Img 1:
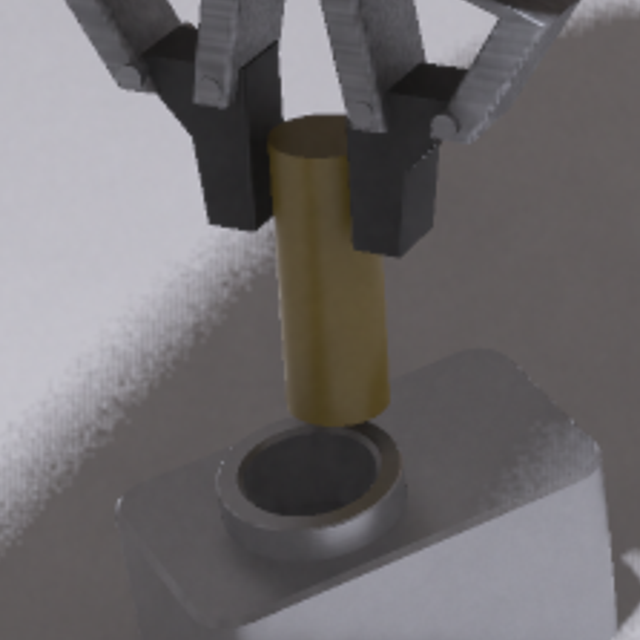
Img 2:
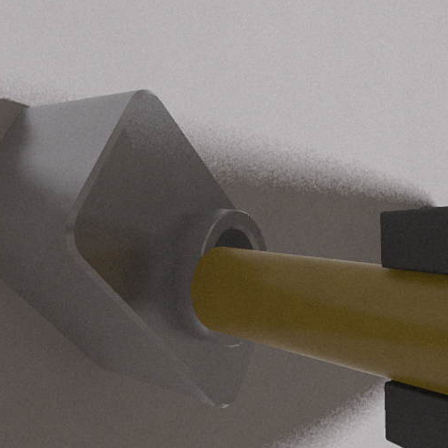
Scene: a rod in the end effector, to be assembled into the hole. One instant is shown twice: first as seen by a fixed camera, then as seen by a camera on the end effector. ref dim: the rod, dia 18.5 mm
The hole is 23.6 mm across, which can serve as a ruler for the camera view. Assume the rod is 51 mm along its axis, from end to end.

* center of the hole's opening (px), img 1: (309, 470)
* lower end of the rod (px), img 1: (338, 401)
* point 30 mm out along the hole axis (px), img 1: (286, 331)
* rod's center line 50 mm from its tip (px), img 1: (322, 141)
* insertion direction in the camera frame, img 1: [0.10, 0.77, 0.63]
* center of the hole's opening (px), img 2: (237, 277)
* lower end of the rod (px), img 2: (220, 288)
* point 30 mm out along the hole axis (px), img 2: (378, 296)
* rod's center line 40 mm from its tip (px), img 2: (426, 328)
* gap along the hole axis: 4.1 mm
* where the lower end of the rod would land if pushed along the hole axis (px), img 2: (203, 285)
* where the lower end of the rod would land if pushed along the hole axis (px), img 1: (341, 419)
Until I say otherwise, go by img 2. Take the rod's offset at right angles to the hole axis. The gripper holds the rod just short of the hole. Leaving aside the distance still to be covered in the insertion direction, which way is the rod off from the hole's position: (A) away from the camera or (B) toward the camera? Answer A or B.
B
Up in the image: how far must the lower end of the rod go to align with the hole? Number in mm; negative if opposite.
+3.1
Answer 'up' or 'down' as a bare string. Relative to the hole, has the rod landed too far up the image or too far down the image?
down
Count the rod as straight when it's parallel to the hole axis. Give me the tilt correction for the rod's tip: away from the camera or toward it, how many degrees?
Toward the camera, 9°
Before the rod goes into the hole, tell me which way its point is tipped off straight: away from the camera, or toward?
Away
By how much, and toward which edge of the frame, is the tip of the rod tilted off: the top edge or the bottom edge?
2° toward the top edge
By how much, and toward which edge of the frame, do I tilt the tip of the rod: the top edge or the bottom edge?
2° toward the bottom edge
